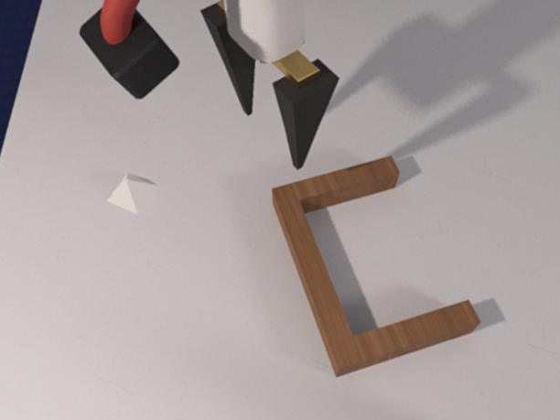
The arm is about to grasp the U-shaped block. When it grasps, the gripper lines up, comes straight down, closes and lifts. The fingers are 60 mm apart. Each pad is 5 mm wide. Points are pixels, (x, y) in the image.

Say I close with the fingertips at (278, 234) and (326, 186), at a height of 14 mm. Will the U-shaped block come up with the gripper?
No.
